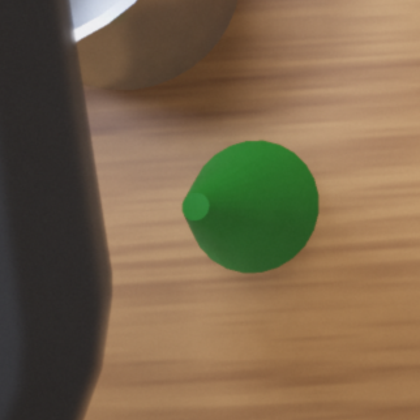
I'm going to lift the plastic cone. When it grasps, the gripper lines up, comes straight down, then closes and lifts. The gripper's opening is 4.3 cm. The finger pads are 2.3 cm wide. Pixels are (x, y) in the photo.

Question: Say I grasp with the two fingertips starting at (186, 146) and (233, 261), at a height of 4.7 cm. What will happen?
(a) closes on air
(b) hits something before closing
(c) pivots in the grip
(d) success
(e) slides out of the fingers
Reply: d
